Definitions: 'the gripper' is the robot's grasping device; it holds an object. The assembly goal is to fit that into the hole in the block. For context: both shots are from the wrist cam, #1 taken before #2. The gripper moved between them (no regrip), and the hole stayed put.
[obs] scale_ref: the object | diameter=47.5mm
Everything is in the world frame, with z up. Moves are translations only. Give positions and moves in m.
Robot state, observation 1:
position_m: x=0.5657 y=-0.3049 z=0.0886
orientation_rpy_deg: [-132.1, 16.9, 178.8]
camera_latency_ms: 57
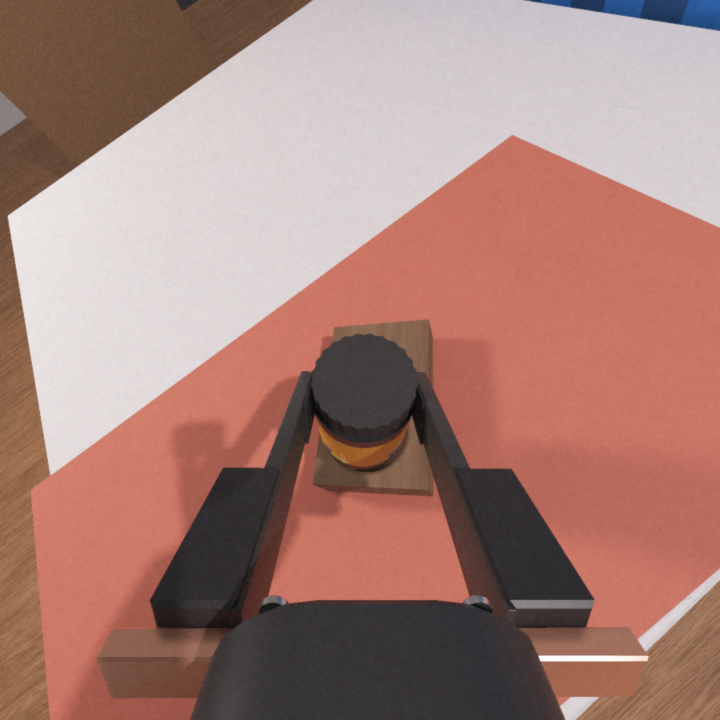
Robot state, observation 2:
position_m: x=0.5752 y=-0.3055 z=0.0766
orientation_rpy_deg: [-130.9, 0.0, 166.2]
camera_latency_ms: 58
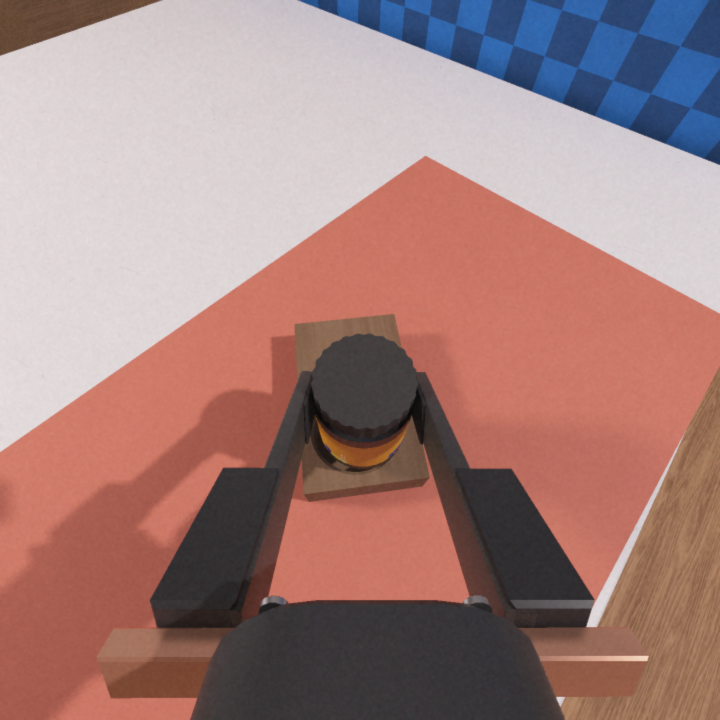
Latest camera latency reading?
58 ms
